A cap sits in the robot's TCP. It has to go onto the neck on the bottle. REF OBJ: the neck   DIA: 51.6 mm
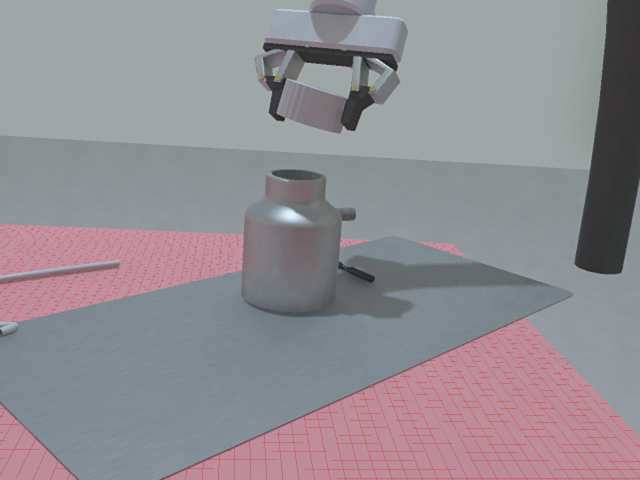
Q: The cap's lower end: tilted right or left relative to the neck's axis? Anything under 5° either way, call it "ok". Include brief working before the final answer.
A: Lower end at (308, 123)
20 mm back along its center line: (316, 99)
If it were straight, that would be at (310, 98)
The difference has a component of 5.4 px right
At about 1.21 px/mm, that's 5.4 / 1.21 = 4.5 mm
Its top leans asin(4.5 / 20) = 13° that way, so its lower end points left
So: Left
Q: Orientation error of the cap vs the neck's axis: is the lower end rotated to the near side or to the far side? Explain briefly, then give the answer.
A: If it were straight, the cap would be seen about 83° from end-on
It's seen about 86° from end-on
Its top leans 86 - 83 = 3° to the far side, so its lower end points to the near side
So: Near side
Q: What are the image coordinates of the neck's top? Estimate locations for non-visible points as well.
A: (296, 174)
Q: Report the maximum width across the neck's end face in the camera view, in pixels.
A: 58 px
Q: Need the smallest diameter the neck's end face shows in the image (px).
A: 12 px
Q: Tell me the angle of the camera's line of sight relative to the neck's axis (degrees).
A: 79°
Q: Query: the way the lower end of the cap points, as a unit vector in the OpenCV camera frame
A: [-0.30, 0.93, 0.23]
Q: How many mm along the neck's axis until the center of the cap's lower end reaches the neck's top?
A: 43.9 mm
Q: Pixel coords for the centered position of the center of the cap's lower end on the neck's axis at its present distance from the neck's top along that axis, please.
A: (300, 122)
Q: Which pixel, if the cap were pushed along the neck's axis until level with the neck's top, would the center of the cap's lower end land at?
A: (305, 174)
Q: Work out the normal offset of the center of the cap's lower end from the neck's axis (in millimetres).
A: 8.2 mm
